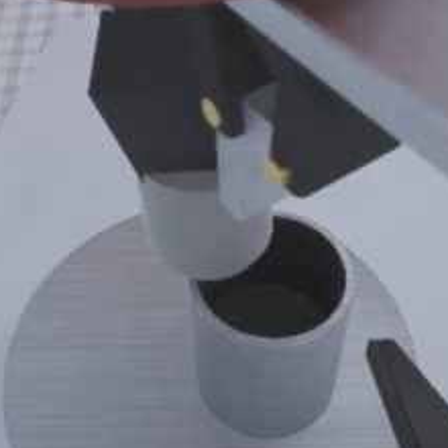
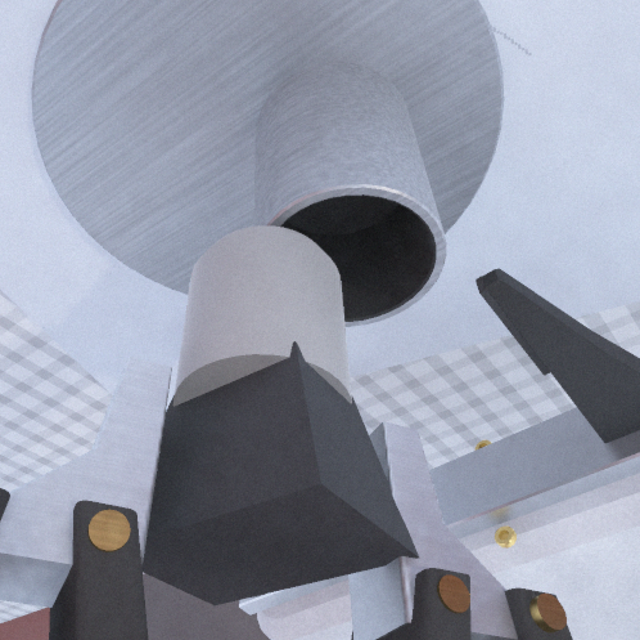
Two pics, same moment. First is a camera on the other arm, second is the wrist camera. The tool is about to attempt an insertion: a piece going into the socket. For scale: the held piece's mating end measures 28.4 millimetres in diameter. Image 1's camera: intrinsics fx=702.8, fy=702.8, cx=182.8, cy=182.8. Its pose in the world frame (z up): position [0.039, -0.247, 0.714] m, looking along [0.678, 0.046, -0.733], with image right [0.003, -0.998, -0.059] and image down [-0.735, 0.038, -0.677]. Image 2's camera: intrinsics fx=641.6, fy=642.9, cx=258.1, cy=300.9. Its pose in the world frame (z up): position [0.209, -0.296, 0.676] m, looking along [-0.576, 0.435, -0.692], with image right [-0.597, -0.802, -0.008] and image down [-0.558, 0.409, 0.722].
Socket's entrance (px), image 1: [270, 272]
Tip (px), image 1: [209, 236]
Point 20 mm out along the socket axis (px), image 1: [273, 215]
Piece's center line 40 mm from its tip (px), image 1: [199, 104]
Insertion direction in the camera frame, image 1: [0.06, 0.68, 0.73]
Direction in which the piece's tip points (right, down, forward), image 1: [0.08, 0.68, 0.73]
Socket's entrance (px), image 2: [348, 264]
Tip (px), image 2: [265, 274]
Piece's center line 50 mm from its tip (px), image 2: [259, 526]
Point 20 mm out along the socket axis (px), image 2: [359, 344]
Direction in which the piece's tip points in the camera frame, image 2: [0.03, -0.73, 0.69]
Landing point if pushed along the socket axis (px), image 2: [265, 266]
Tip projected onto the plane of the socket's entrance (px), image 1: [209, 242]
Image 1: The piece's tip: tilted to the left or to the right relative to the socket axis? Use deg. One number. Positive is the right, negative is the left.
1
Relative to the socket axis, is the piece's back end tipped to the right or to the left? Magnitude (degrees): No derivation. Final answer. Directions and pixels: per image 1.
Left, 1 degree
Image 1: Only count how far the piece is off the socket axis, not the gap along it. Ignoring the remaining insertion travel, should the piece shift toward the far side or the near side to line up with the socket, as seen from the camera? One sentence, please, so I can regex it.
It should shift toward the near side.
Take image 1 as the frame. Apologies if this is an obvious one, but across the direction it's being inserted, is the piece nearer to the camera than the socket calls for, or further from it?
further
